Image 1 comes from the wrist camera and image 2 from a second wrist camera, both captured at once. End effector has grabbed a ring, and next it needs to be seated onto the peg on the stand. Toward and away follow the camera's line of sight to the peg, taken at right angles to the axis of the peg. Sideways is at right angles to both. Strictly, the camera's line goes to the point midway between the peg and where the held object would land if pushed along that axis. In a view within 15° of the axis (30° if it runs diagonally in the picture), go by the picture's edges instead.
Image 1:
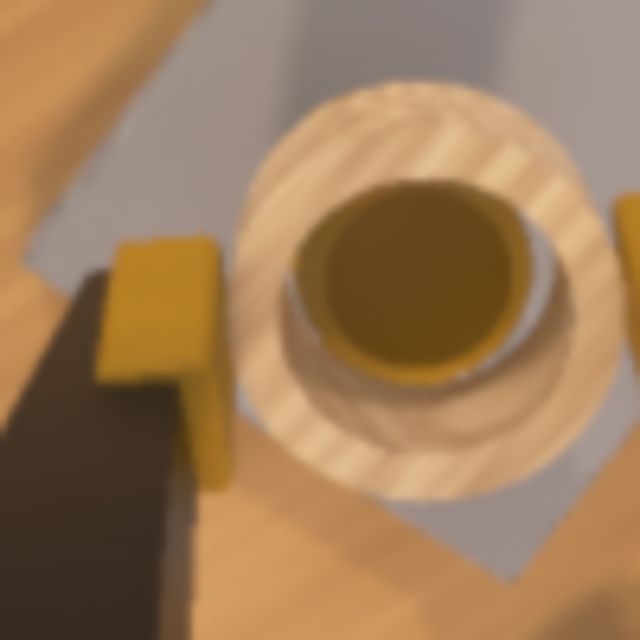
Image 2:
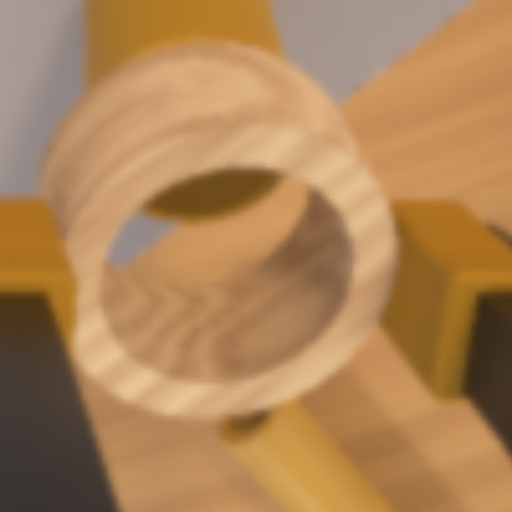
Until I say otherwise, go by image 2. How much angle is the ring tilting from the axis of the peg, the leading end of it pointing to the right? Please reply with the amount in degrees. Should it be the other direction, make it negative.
-6
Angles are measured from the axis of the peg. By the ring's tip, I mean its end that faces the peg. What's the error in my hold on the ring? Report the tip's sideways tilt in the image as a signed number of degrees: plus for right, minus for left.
-6°
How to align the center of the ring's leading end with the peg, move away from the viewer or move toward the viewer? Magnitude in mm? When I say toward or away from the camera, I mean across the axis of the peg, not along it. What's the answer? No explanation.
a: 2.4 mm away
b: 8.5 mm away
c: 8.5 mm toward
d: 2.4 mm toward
d
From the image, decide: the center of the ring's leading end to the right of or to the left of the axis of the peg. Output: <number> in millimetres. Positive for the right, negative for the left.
-0.5
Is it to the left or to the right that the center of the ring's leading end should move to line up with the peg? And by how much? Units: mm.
0.5 mm right
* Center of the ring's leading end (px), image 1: (419, 258)
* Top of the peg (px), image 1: (419, 280)
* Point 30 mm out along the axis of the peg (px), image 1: (490, 418)
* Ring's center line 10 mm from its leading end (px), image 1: (424, 301)
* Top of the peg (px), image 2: (196, 145)
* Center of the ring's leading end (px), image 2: (195, 186)
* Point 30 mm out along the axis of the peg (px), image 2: (226, 362)
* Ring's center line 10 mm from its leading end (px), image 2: (218, 251)
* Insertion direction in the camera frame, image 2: [0.06, -0.50, 0.86]
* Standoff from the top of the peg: 2.5 mm
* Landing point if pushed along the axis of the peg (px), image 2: (193, 170)
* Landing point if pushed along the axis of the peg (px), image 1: (414, 248)
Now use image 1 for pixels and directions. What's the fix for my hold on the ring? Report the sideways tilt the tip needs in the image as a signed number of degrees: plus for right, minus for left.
-6°
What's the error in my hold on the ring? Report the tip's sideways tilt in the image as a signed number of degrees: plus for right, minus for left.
6°
